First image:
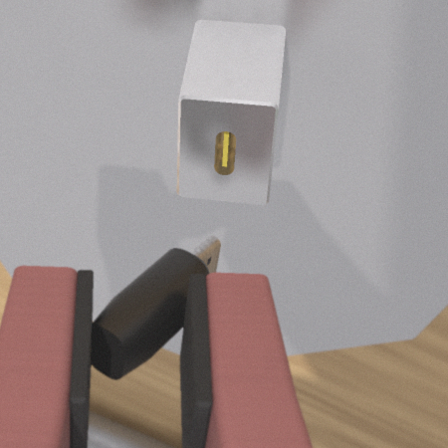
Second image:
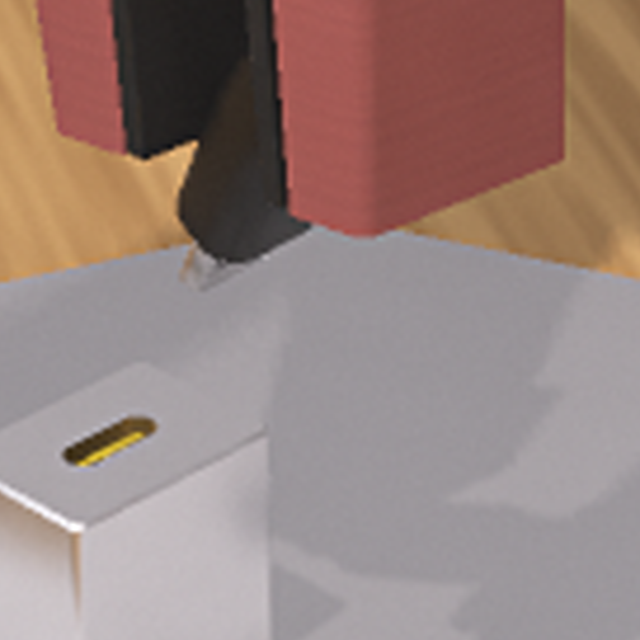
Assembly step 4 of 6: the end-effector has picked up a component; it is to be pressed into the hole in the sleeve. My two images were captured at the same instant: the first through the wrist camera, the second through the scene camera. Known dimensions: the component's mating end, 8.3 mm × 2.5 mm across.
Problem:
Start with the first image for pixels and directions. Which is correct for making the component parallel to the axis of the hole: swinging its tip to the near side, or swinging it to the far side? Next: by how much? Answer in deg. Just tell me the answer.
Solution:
Near side, 5°

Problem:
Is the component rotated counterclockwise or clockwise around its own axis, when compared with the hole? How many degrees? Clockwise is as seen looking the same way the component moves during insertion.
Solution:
Clockwise, 4°

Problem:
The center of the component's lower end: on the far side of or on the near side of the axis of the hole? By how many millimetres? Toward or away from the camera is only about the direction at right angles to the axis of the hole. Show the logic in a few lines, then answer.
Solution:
The first image: tip at (212, 255), hole at (225, 153)
The second image: tip at (224, 264), hole at (110, 440)
Let g be the gap along the axis, d the offset away from the first image's camera, and s the offset to the right in the first image
s ≈ 0.5 mm
In the first image it looks 16.2 mm out along the axis: 0.64 g + 0.77 d = 16.2
In the second image it looks 9.2 mm across the axis (right is positive): 0.78 d - 0.62 s = 9.2
Solving: g = 10.6 mm, d = 12.2 mm
=> Far side, 12.2 mm

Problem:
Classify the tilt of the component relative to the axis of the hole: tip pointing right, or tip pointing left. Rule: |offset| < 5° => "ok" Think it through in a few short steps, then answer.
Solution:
Tip at (212, 255)
20 mm back along its center line: (137, 323)
If it were straight, that would be at (198, 354)
The difference has a component of 64.9 px left
At about 6.93 px/mm, that's 64.9 / 6.93 = 9.4 mm
Its back end leans asin(9.4 / 20) = 28° that way, so its tip points right
=> Right

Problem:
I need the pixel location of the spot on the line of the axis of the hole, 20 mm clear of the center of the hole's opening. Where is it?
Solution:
(211, 242)

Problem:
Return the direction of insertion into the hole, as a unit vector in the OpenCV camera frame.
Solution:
[0.17, -0.67, 0.72]

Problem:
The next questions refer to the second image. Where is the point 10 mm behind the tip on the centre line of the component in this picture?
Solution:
(254, 189)

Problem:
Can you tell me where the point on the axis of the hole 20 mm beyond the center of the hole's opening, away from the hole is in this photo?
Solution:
(103, 212)

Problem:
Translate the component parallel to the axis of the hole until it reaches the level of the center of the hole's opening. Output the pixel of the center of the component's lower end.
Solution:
(225, 385)

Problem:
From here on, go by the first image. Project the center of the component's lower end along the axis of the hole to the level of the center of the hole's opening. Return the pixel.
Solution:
(219, 209)
